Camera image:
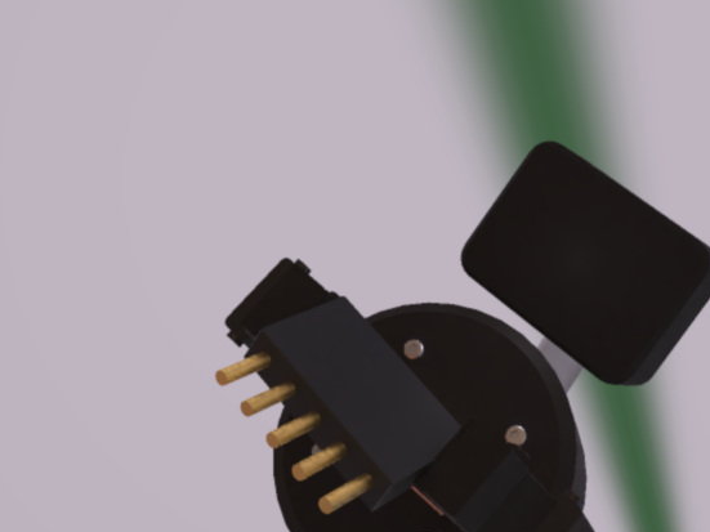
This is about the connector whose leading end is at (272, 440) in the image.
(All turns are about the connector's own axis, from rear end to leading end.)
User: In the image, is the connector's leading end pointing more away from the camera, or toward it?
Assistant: Toward

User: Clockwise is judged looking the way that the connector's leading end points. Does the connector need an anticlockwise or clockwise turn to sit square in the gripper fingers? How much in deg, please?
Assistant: Clockwise, 10°

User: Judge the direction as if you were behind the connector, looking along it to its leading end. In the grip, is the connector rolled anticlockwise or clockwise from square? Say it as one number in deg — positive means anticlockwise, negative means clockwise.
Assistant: +10
